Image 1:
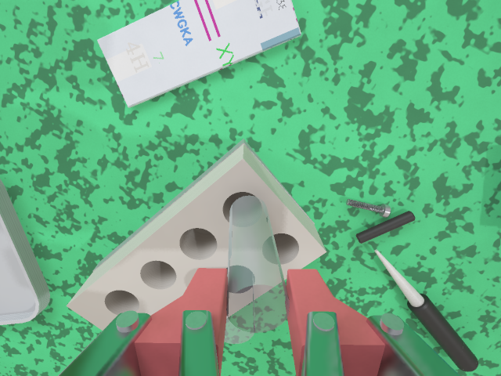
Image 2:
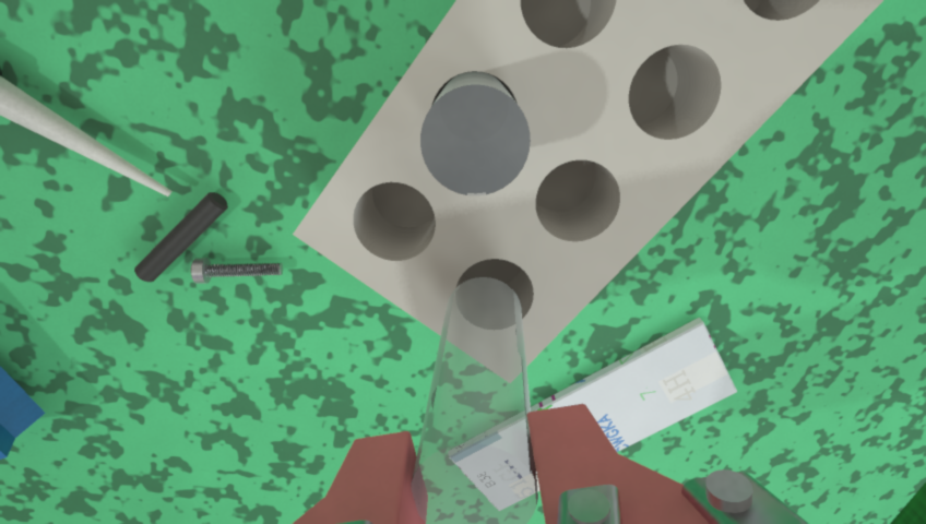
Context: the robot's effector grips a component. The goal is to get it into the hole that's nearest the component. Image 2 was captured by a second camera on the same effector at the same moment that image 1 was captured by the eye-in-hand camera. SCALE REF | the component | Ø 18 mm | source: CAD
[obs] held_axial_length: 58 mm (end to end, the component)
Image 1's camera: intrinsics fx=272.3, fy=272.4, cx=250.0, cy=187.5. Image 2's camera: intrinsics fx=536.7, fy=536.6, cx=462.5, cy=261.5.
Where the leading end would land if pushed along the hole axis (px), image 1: (248, 207)
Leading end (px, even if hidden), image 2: (483, 309)

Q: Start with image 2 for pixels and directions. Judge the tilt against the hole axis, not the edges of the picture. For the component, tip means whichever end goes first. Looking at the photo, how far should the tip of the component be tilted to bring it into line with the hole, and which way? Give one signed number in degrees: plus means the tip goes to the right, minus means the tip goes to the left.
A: -2.4°

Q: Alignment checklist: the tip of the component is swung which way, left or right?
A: right

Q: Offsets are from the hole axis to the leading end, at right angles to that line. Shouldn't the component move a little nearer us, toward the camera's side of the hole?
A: Yes

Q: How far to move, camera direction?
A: 1.6 mm toward the camera.
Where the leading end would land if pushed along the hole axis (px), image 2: (483, 301)

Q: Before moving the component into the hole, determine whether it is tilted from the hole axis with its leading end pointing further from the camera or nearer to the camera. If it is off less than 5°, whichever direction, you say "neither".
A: neither
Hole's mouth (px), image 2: (494, 295)
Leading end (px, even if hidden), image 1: (248, 211)
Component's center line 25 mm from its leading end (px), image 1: (251, 241)
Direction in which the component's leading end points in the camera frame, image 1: [-0.05, -0.39, 0.92]
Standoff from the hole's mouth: 4.4 mm
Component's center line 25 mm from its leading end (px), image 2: (480, 366)
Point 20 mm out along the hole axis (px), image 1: (241, 231)
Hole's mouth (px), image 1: (242, 210)
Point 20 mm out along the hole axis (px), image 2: (497, 335)
